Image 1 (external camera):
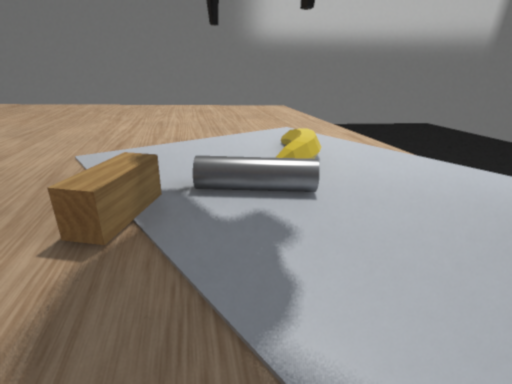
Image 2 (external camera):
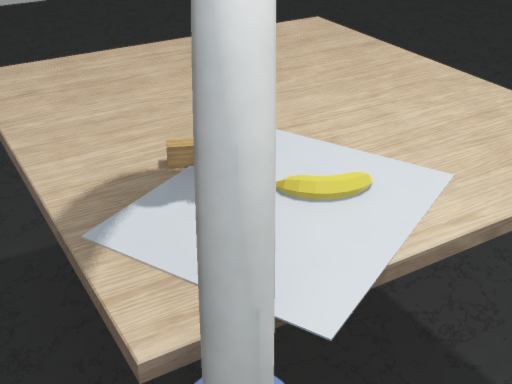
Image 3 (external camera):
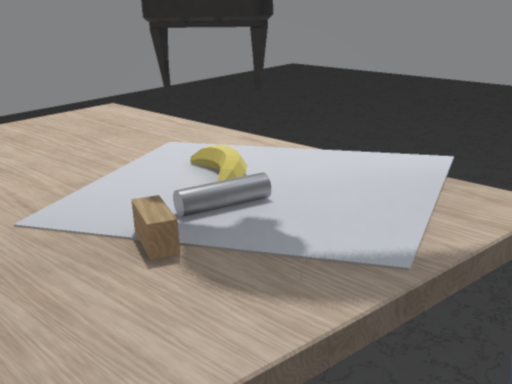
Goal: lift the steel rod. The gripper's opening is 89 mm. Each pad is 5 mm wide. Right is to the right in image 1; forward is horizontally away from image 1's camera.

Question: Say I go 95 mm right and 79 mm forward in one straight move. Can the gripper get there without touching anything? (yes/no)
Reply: yes
